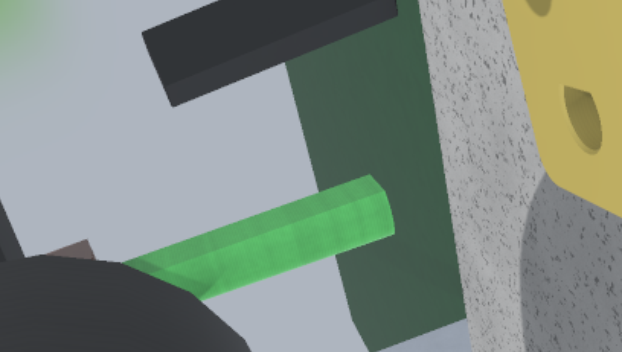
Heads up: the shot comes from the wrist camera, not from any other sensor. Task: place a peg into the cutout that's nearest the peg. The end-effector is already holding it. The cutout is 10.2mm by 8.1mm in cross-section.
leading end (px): [381, 200]
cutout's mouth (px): [579, 113]
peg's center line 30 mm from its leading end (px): [171, 274]
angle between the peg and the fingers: 90 degrees
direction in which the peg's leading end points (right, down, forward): [0.94, -0.32, -0.12]
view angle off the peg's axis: 81 degrees
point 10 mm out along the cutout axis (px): [504, 143]
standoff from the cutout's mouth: 26.0 mm
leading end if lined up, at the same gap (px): [385, 189]
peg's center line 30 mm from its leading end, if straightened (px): [173, 281]
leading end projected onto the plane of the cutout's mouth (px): [569, 127]
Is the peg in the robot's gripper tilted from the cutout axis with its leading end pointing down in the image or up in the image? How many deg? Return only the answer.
down, 2 degrees
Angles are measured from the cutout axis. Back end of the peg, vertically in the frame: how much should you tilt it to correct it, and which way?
2°, down
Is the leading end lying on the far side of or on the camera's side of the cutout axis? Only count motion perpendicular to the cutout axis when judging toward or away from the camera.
far side
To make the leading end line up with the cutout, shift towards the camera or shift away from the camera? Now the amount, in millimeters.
towards, 4.9 mm
